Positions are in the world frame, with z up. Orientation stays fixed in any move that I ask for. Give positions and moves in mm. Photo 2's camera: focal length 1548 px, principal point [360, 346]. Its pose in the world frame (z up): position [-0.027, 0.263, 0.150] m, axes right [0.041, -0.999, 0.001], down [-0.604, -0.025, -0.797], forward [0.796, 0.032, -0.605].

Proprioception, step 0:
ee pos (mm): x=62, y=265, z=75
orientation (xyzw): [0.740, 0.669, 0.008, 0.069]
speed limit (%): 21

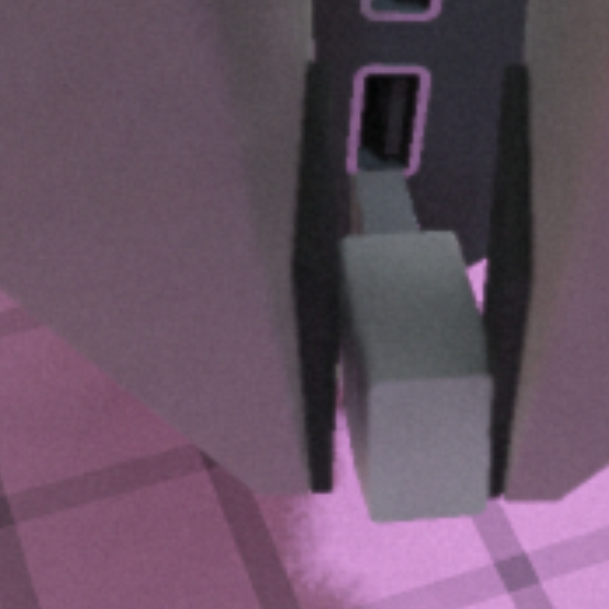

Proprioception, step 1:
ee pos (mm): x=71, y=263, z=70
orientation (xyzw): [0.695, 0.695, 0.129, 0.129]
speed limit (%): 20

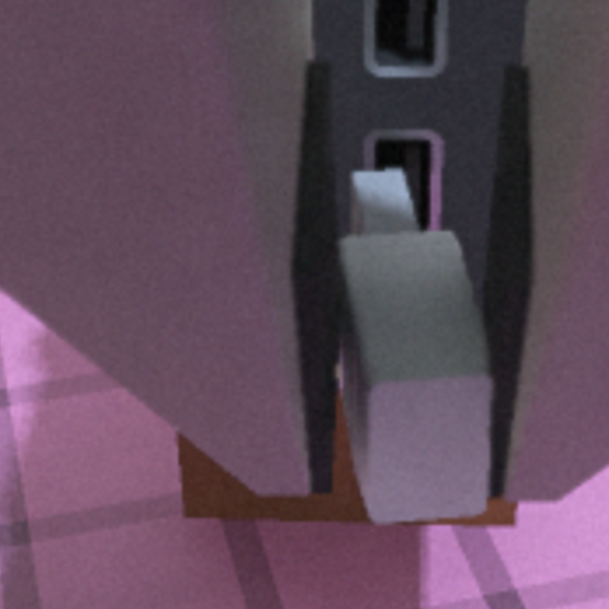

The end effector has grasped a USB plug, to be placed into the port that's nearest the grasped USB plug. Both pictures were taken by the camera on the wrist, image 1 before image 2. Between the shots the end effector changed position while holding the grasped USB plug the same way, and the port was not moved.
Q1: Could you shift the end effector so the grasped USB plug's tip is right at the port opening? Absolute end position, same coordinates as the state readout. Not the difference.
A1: x=78, y=261, z=69
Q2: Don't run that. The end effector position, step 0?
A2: x=62, y=265, z=75
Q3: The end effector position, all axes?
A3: x=71, y=263, z=70
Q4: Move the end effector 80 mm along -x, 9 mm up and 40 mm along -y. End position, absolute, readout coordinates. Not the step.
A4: x=-9, y=223, z=79
